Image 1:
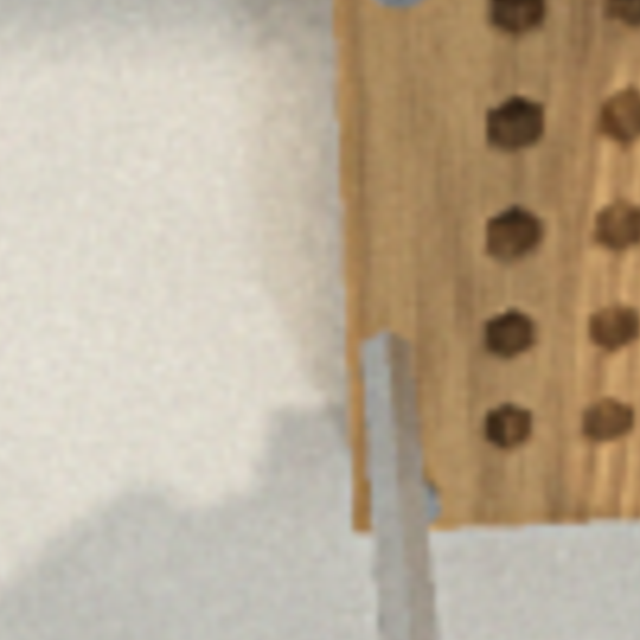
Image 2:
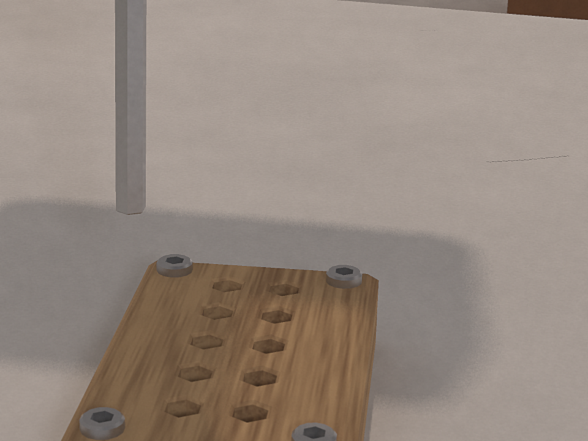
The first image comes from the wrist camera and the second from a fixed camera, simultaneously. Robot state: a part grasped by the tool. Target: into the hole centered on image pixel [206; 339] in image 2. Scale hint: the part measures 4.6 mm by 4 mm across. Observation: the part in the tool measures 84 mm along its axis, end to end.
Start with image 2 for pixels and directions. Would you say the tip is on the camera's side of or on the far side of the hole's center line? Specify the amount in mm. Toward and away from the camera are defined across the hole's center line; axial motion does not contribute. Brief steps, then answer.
Image 2: tip at (130, 210), hole at (206, 339)
Image 1: tip at (386, 353), hole at (513, 235)
Let g be the gap along the axis, d the offset away from image 2's camera, and s the offset to the right in image 2
s ≈ -11.0 mm
In image 2 it looks 18.9 mm out along the axis: 0.89 g + 0.45 d + 0.01 s = 18.9
In image 1 it looks 7.3 mm out along the axis: 0.52 g - 0.85 d - 0.05 s = 7.3
Solving: g = 19.4 mm, d = 3.9 mm
So: 3.9 mm to the far side

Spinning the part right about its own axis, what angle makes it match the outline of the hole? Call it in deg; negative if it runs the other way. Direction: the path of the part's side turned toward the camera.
0

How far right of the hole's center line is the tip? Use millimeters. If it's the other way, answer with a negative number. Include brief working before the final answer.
Tip at (130, 210), hole at (206, 339)
Gap along the axis ≈ 19.4 mm
Pushed straight in, it lands at (133, 329)
Its miss has a component of 73.6 px left
Scale that way ≈ 6.68 px/mm
Offset = 73.6 / 6.68 = 11.0 mm
So: -11.0

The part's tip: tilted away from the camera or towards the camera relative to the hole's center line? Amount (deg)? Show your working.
Tip at (130, 210)
20 mm back along its center line: (130, 77)
If it were straight, that would be at (128, 78)
The difference has a component of 0.7 px away from the camera
At about 2.01 px/mm, that's 0.7 / 2.01 = 0.3 mm
Its back end leans asin(0.3 / 20) = 1° that way, so its tip points towards the camera
So: 1° towards
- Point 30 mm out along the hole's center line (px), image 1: (539, 441)
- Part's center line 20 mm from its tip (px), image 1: (398, 501)
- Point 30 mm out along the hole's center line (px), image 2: (206, 149)
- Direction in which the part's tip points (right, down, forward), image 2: [-0.04, 0.93, 0.36]
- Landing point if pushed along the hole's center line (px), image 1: (380, 225)

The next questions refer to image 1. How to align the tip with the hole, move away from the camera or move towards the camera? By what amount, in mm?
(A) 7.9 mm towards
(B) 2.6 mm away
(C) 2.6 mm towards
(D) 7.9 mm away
B

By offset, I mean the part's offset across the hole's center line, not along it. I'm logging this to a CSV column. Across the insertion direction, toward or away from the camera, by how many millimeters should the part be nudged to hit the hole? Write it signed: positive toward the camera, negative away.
-2.6
